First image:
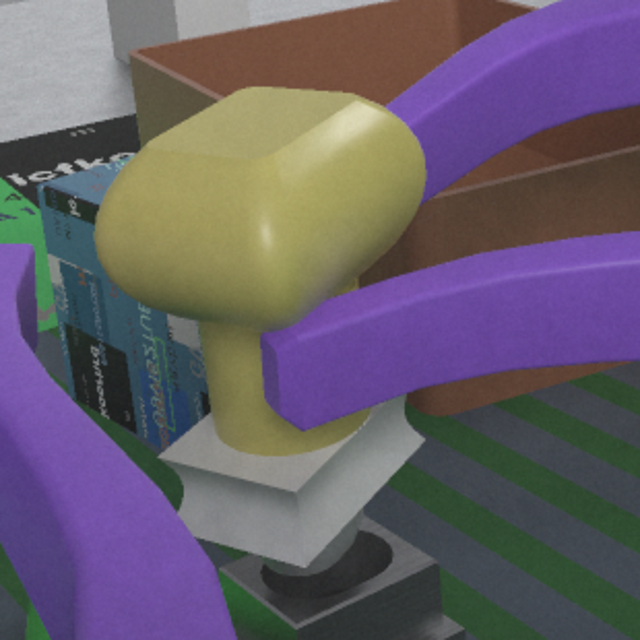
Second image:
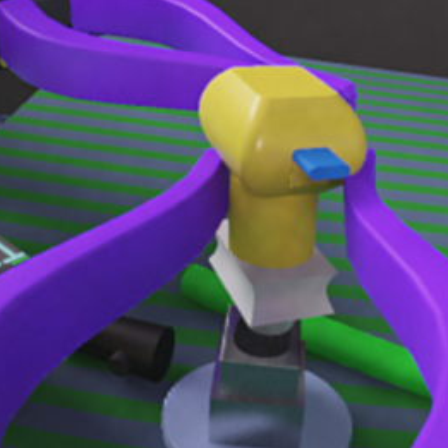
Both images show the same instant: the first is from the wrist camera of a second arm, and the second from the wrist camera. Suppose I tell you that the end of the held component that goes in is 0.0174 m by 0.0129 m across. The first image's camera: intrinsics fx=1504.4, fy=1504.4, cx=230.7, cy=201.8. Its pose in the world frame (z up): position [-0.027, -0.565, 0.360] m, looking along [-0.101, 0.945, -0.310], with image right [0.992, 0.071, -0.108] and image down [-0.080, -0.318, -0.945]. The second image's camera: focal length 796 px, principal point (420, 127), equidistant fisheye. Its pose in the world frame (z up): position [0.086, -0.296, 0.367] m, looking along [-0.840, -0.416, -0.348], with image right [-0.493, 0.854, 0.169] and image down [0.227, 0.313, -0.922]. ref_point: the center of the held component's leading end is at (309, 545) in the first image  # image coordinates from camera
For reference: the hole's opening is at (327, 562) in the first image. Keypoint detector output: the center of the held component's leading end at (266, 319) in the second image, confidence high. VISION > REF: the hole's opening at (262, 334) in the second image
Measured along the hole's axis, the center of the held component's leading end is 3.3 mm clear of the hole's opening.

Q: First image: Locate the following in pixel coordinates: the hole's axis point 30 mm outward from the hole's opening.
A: (306, 356)
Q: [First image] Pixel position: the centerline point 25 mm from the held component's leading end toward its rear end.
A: (287, 378)
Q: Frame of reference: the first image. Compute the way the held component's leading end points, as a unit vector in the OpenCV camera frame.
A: [0.13, 0.92, 0.36]
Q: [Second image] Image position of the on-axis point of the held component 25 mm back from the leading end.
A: (271, 226)
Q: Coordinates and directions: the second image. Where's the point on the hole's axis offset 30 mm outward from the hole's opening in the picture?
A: (272, 226)
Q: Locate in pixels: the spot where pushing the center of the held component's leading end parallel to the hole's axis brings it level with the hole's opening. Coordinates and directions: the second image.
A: (266, 329)
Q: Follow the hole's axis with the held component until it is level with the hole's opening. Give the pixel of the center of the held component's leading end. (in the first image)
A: (311, 566)
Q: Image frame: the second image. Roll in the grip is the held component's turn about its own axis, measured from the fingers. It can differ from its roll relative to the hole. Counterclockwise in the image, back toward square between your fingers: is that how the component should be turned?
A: No
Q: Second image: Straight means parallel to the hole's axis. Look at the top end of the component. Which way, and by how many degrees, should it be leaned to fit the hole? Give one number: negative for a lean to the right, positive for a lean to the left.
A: -2°
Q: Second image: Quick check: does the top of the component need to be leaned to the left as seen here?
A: No.
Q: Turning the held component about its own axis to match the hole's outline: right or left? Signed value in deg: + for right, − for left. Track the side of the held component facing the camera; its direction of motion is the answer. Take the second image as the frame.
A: -23
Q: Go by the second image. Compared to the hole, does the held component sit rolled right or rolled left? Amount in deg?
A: 23 degrees right
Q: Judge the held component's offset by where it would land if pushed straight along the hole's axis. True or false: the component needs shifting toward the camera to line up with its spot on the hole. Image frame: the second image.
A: True
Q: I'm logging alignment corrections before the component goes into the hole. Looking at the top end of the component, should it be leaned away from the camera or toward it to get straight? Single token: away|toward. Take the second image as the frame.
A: toward
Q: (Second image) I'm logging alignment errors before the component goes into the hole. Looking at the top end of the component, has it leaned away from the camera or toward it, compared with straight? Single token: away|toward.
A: away
